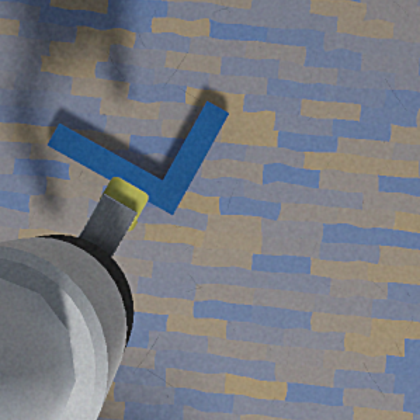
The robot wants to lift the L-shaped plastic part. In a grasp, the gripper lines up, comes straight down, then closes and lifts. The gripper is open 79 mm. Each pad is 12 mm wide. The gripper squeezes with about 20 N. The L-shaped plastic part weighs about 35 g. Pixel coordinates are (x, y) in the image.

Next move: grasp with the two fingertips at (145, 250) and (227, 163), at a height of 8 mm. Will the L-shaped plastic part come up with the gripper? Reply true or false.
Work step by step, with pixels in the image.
Way in: clear.
The fingers overlap it by 7 mm from their tips.
They only catch its edge, so the first finger pushes it aside.
Answer: false
